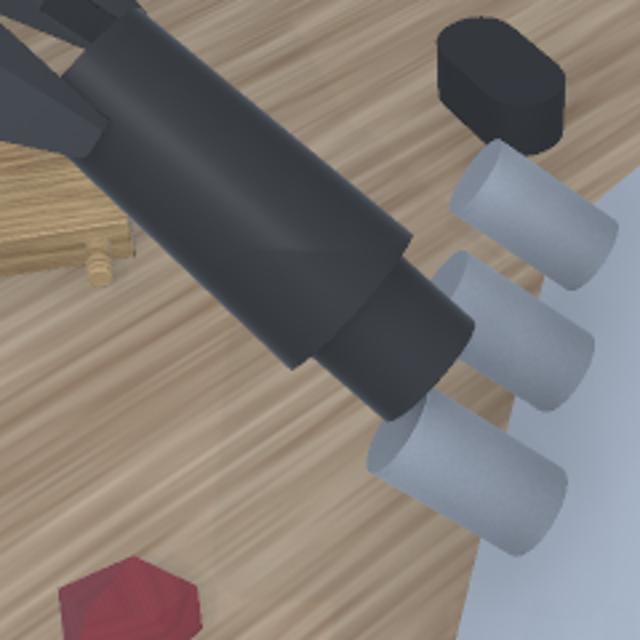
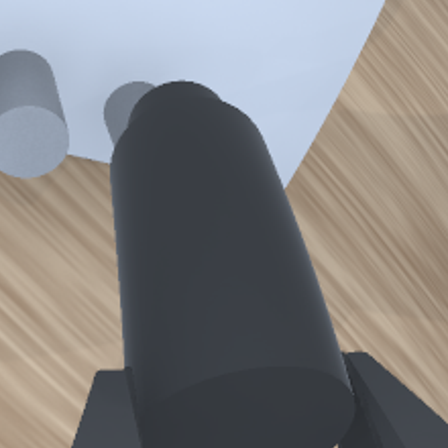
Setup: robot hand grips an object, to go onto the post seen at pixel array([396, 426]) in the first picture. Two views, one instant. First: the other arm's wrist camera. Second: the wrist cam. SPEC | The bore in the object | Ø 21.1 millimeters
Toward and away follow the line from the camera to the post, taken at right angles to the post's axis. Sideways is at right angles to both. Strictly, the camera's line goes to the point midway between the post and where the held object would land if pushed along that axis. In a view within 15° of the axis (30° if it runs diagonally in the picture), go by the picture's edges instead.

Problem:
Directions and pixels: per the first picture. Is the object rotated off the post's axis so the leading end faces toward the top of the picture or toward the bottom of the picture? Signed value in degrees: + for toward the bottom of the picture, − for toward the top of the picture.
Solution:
9

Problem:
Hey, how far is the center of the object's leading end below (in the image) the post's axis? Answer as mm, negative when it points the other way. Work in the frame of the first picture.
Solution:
-11.9

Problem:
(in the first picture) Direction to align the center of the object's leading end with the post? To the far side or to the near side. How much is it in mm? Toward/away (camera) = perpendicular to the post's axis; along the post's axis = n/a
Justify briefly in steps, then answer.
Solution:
The first picture: leading end at [430, 371], post at [396, 426]
The second picture: leading end at [178, 129], post at [165, 174]
Let g be the gap along the axis, d the offset away from the first picture's camera, and s the offset downward in the first picture
s ≈ -11.9 mm
In the first picture it looks -0.1 mm out along the axis: 0.95 g + 0.31 d + 0.01 s = -0.1
In the second picture it looks 7.4 mm across the axis (right is positive): -1.0 d + 0.08 s = 7.4
Solving: g = 2.7 mm, d = -8.4 mm
Answer: Far side, 8.4 mm

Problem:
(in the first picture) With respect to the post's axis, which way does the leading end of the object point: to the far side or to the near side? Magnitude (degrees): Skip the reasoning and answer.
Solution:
Near side, 7°
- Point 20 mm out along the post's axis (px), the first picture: [307, 372]
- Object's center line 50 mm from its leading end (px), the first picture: [222, 187]
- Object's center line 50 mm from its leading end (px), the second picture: [212, 269]
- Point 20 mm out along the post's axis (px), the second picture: [188, 225]
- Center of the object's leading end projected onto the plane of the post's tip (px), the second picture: [175, 123]
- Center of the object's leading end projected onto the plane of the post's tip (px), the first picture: [442, 378]

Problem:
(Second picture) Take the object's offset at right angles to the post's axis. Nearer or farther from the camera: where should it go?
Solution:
farther

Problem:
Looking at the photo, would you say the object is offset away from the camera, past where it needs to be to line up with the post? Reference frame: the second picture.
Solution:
No
